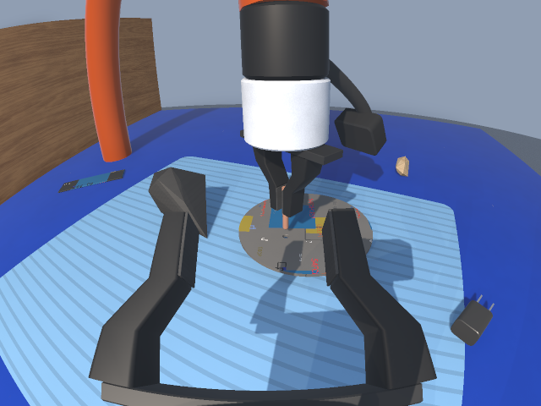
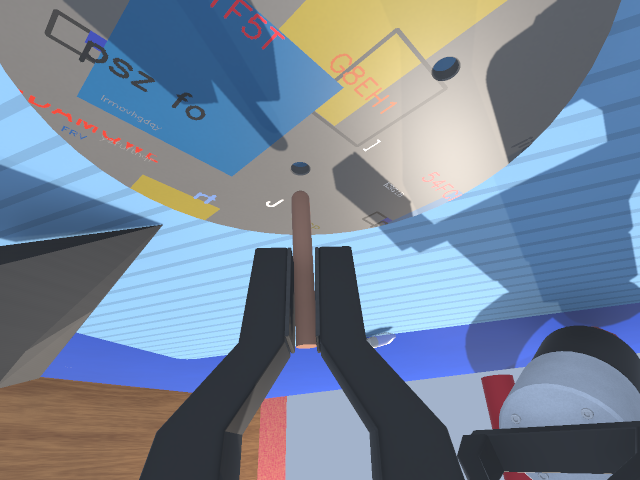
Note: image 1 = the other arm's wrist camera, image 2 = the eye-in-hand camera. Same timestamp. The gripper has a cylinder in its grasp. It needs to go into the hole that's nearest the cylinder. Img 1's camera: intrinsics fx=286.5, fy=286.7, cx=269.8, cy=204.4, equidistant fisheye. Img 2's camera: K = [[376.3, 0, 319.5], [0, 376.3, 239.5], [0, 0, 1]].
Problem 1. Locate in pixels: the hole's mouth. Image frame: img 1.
(285, 236)
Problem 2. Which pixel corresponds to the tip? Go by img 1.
(285, 228)
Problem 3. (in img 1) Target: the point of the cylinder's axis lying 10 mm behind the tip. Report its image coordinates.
(285, 219)
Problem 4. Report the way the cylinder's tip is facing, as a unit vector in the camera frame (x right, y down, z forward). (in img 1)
[0.04, 0.82, 0.57]
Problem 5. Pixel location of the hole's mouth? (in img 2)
(300, 168)
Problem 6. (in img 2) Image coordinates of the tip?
(300, 192)
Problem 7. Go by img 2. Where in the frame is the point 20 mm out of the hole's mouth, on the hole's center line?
(299, 228)
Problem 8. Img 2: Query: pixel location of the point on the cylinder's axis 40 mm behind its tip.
(306, 336)
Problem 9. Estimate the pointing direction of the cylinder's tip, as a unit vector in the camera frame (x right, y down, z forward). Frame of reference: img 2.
[-0.06, -0.90, 0.44]
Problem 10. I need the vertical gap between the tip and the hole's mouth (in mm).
8.2 mm
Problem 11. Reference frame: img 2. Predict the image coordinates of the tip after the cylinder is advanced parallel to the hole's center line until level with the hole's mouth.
(300, 169)
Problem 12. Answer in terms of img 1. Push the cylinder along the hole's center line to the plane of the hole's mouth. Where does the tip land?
(285, 236)
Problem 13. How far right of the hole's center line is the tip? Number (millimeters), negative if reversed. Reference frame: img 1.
-0.1
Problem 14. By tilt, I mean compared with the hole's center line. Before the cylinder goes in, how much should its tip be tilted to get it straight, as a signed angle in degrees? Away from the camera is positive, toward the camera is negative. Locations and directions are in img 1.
-3.5°
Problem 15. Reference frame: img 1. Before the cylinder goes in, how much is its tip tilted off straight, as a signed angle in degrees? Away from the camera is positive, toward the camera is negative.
+3.5°
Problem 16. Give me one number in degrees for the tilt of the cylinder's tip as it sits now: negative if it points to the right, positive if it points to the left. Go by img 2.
+2.3°
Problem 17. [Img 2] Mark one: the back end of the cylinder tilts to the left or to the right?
right
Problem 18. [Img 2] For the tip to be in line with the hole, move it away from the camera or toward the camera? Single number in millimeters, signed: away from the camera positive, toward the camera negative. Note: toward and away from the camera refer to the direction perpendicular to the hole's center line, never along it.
-0.1
